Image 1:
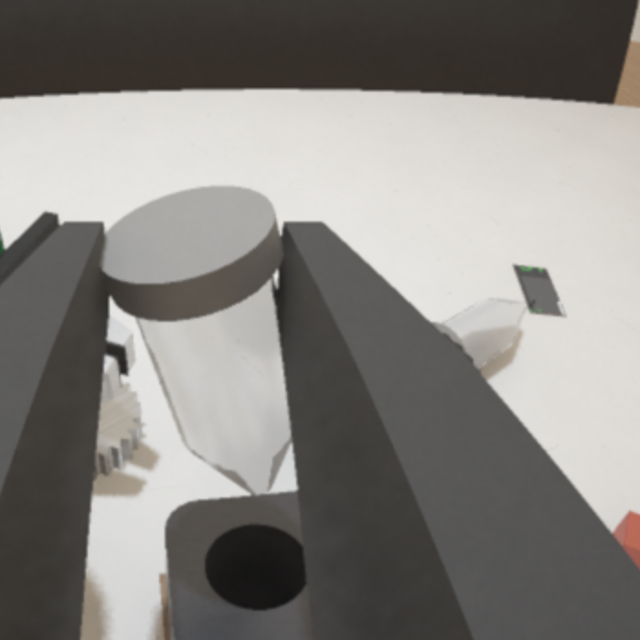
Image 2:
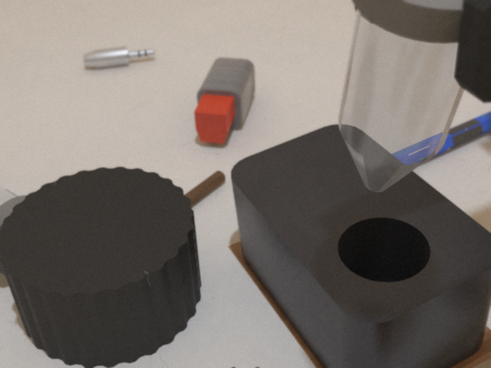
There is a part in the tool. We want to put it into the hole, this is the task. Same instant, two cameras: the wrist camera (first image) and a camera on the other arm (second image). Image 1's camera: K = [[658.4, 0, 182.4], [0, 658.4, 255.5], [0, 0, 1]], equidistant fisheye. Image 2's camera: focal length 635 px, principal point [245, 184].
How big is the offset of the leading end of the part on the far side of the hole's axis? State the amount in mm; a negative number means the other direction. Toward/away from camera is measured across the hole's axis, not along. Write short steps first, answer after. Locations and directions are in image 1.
Image 1: tip at [259, 484], hole at [257, 565]
Image 2: tip at [376, 182], hole at [383, 248]
Let g be the gap along the axis, d the offset away from image 1's camera, and s the offset to the right in image 1
s ≈ -2.0 mm
In image 1 it looks 15.9 mm out along the axis: 0.54 g + 0.84 d + 0.01 s = 15.9
In image 2 it looks 14.8 mm out along the axis: 0.7 g - 0.27 d + 0.65 s = 14.8
Solving: g = 24.3 mm, d = 3.3 mm
Answer: +3.3

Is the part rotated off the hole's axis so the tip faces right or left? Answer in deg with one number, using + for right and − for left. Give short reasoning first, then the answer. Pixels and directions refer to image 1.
Tip at [259, 484]
50 mm back along its center line: [197, 275]
If it were straight, that would be at [283, 265]
The difference has a component of 83.6 px left
At about 6.74 px/mm, that's 83.6 / 6.74 = 12.4 mm
Its rear end leans asin(12.4 / 50) = 14° that way, so its tip points right
Answer: +14

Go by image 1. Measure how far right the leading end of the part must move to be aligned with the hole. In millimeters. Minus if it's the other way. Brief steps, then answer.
Tip at [259, 484], hole at [257, 565]
Gap along the axis ≈ 24.1 mm
Pushed straight in, it lands at [250, 552]
Its miss has a component of 9.0 px left
Scale that way ≈ 4.56 px/mm
Offset = 9.0 / 4.56 = 2.0 mm
Answer: +2.0

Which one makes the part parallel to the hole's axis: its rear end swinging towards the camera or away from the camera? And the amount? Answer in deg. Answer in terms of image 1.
3° away
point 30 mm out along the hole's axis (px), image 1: [270, 479]
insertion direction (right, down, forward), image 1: [0.00, 0.86, 0.51]
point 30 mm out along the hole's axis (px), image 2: [388, 154]
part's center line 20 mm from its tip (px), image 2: [392, 123]
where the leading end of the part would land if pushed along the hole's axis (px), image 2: [373, 256]
